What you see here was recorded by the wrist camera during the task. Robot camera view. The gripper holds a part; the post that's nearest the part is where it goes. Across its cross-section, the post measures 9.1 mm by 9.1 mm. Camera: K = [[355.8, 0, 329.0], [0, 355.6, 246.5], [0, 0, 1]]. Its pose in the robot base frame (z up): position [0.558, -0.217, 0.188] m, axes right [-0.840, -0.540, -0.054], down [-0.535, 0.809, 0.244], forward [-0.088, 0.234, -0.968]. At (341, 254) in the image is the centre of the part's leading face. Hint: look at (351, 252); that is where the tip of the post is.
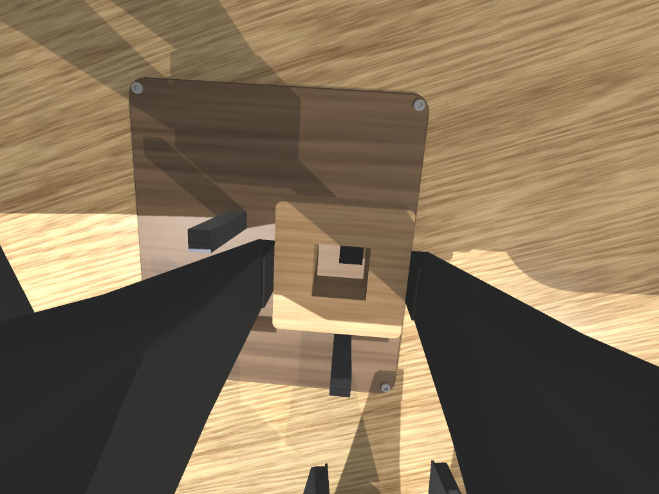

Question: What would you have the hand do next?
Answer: Shift the part 4 mm right. Then guide it straight on.

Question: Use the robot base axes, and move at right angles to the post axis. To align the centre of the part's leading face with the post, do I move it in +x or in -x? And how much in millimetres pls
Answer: 4 mm -x

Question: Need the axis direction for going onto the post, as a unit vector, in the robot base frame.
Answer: [0.00, 0.00, -1.00]

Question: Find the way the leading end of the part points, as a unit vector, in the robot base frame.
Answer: [0.00, 0.00, -1.00]

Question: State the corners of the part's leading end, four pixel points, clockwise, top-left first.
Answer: (287, 194), (405, 202), (392, 311), (283, 303)

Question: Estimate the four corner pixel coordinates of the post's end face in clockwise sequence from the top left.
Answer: (340, 240), (364, 242), (362, 265), (338, 263)

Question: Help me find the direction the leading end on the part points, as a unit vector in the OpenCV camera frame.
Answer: [0.05, -0.24, 0.97]

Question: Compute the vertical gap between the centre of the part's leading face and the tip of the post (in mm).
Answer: 7

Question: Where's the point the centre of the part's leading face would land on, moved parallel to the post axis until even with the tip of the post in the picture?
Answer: (342, 250)
